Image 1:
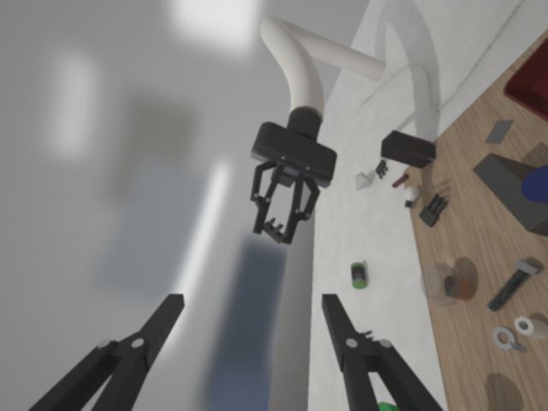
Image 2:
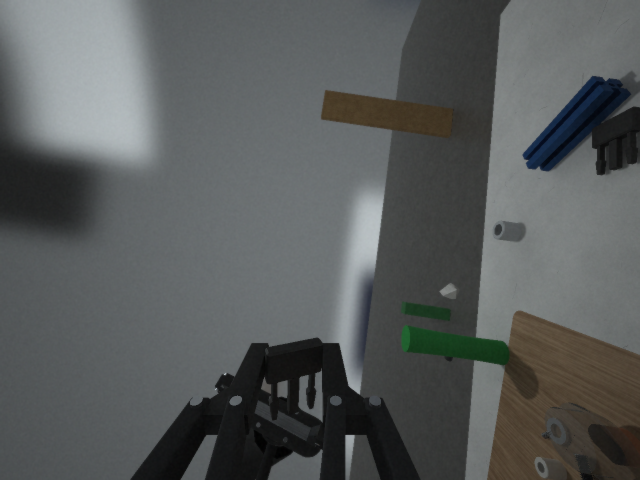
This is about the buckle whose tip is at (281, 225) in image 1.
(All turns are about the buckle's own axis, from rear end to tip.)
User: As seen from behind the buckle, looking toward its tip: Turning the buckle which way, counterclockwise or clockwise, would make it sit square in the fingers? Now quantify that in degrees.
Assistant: Clockwise, 23 degrees
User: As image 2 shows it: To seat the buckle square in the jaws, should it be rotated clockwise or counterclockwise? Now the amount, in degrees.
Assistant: Clockwise, 23 degrees
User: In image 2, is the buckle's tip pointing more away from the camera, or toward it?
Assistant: Away
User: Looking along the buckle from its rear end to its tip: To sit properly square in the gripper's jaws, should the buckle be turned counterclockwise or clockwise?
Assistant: Clockwise
